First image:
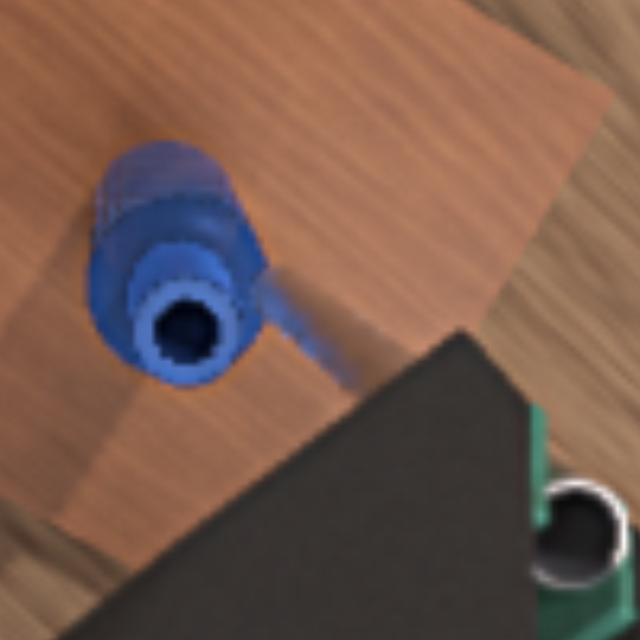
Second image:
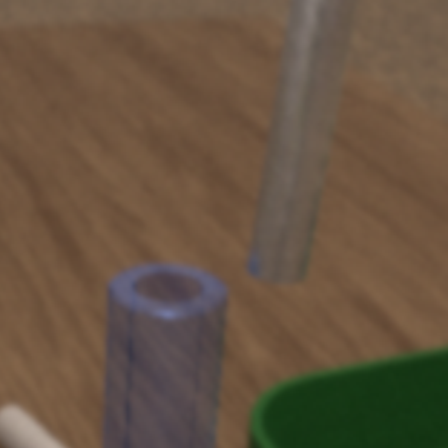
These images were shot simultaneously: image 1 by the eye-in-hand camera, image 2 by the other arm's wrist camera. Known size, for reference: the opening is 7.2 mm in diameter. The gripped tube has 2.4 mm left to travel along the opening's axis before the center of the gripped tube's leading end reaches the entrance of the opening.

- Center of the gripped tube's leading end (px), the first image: (279, 292)
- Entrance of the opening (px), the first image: (187, 331)
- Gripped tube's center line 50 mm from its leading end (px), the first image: (344, 345)
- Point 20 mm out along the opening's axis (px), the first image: (193, 362)
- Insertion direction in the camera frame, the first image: [-0.11, -0.22, 0.97]
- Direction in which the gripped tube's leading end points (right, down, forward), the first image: [-0.16, -0.17, 0.97]
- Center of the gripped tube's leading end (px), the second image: (276, 271)
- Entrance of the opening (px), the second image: (168, 286)
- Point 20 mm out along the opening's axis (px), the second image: (180, 90)
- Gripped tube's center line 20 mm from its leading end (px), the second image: (311, 71)
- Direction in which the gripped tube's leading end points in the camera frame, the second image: [-0.09, 0.88, 0.47]
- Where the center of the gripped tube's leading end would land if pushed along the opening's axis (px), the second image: (273, 293)
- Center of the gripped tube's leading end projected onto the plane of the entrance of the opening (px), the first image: (277, 289)

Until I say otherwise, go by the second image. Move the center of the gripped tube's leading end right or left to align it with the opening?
Left

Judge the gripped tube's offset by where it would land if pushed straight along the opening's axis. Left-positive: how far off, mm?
-10.6 mm

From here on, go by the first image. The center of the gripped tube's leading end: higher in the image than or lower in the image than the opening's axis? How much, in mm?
Higher, 4.4 mm

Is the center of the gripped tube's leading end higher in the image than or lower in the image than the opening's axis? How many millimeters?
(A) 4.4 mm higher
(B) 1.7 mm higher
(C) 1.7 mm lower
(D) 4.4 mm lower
A

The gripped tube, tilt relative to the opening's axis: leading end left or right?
Left

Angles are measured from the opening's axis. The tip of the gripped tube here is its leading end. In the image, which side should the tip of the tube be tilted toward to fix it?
Right
